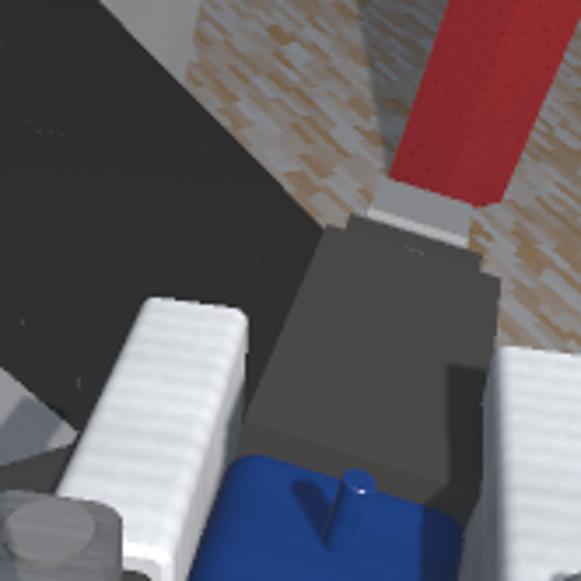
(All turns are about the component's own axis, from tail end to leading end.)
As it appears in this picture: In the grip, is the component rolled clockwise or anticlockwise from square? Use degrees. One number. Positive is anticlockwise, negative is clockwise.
-9
